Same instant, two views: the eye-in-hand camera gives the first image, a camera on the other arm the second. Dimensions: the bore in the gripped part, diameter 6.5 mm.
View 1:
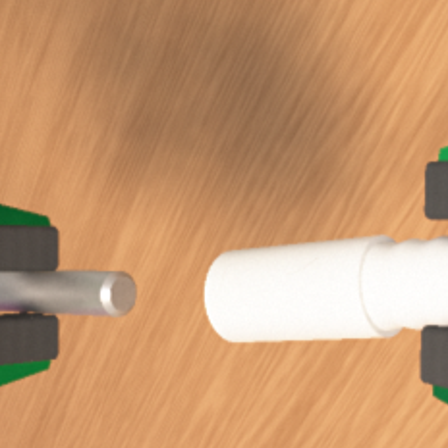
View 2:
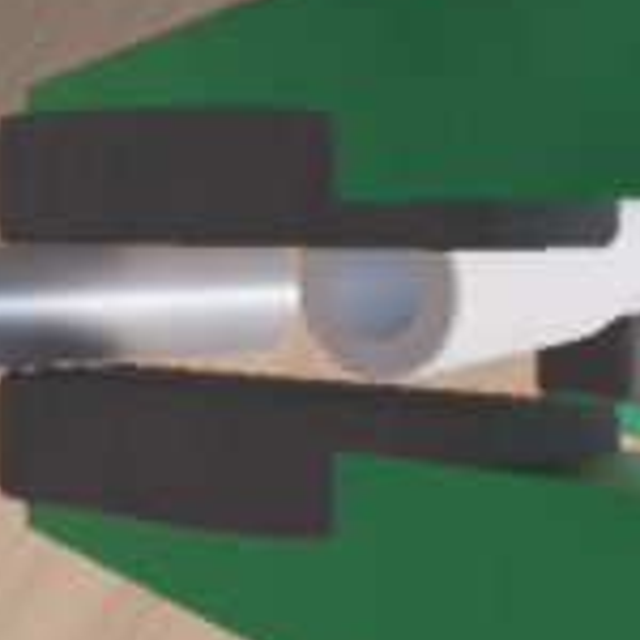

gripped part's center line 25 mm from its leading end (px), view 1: x=402, y=284
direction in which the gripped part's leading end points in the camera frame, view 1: [-0.83, 0.09, 0.55]
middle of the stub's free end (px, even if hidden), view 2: x=261, y=295
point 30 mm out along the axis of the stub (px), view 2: x=543, y=283
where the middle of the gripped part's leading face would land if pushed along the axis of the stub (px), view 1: x=145, y=293
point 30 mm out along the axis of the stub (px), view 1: x=295, y=298
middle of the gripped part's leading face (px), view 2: x=374, y=288
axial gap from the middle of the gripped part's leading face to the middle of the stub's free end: 16.7 mm
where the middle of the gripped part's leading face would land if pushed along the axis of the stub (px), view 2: x=206, y=295

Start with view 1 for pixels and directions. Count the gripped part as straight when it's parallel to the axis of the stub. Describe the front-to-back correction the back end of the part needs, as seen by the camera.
Leaning toward the camera

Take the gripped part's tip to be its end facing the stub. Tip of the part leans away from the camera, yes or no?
No

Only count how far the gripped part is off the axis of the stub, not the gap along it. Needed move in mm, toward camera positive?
3.9 mm

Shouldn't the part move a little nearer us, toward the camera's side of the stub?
Yes
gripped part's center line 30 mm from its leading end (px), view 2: x=600, y=249
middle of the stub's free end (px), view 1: x=123, y=294

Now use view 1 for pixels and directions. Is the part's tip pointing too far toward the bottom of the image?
Yes

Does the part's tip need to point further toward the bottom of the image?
No
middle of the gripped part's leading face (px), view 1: x=234, y=296

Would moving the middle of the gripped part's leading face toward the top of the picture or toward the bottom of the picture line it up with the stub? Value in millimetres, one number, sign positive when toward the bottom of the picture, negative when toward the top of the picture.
0.1

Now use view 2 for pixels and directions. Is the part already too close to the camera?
No

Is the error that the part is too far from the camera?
Yes
